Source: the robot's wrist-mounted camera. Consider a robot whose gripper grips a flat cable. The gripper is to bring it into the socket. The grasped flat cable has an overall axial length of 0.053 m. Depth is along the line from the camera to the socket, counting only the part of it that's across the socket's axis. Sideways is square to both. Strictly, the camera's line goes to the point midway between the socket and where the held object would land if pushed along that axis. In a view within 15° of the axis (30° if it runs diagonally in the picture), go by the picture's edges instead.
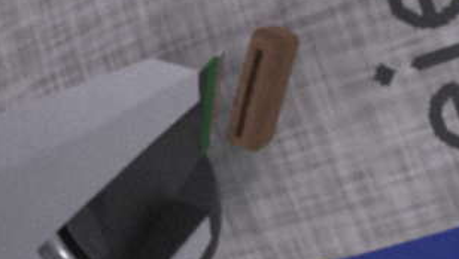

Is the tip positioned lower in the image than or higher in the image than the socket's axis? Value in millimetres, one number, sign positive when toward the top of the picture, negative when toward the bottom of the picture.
2.9
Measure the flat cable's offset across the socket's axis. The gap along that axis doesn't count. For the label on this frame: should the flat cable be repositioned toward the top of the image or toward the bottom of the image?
Bottom
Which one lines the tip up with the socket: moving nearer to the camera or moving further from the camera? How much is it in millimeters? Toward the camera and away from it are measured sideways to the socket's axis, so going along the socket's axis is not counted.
0.1 mm nearer
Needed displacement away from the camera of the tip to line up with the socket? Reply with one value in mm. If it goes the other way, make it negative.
-0.1
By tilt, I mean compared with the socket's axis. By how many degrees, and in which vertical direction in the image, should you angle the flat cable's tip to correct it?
14.5° down
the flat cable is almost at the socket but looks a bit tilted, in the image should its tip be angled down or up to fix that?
its tip should be angled down.
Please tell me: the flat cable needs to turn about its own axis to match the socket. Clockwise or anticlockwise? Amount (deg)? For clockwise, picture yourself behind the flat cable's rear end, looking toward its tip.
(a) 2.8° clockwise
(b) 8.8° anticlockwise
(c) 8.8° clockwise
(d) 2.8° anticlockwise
a
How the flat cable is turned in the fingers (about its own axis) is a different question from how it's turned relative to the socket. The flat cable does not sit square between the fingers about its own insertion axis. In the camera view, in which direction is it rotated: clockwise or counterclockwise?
Clockwise
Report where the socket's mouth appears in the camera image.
[247, 95]
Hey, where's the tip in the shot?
[217, 94]
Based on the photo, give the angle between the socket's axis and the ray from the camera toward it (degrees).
26.5
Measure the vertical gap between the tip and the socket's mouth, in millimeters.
13.8
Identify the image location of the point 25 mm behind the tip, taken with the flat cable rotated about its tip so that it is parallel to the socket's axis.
[159, 119]
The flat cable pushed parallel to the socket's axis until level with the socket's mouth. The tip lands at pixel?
[242, 83]
